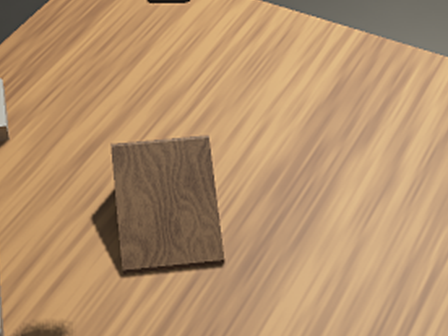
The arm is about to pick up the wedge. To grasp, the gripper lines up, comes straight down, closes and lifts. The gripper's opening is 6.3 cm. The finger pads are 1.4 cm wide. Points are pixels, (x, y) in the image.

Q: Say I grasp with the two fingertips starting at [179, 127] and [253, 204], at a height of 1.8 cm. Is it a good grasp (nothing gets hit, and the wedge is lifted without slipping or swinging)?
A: No
